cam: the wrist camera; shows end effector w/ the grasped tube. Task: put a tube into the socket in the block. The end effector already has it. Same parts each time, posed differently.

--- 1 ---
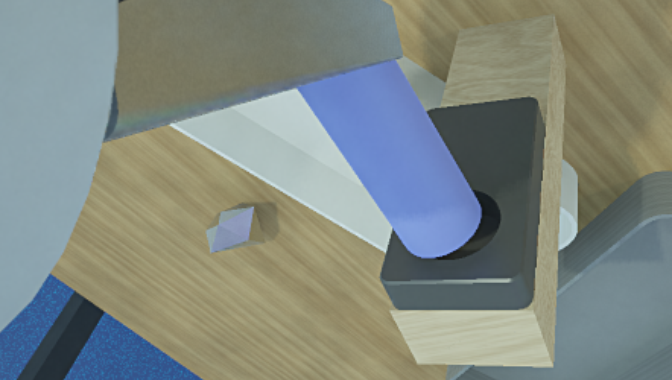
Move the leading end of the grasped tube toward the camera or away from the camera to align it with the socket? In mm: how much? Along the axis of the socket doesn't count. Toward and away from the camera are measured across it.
2.7 mm away
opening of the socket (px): [455, 223]
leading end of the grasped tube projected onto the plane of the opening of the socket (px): [445, 233]
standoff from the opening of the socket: 4.8 mm

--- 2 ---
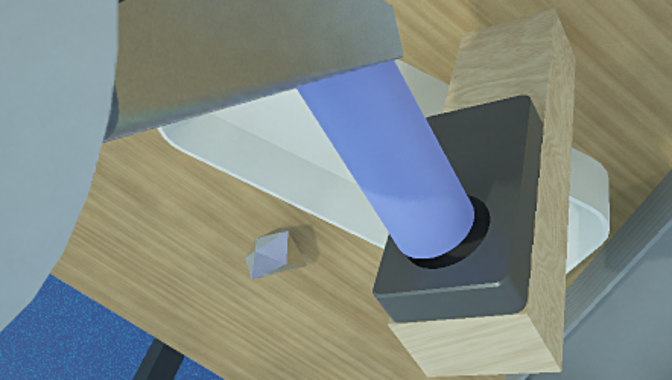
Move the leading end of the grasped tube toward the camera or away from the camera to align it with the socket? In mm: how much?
2.0 mm toward
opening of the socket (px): [445, 230]
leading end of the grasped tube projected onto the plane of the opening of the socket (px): [437, 230]
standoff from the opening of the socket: 2.8 mm

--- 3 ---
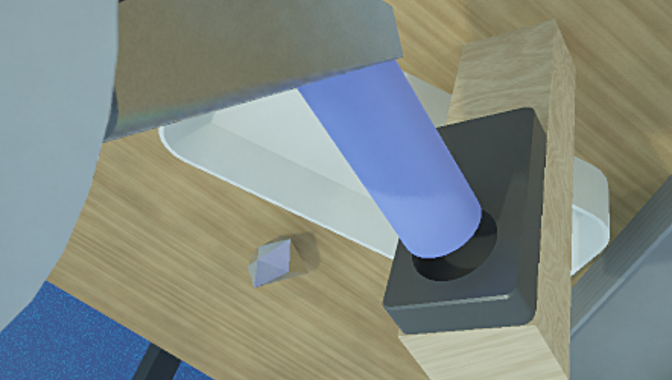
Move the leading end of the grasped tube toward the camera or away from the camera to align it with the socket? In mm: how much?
0.0 mm
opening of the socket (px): [453, 242]
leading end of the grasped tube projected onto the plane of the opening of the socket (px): [453, 242]
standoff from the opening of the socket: 9.3 mm
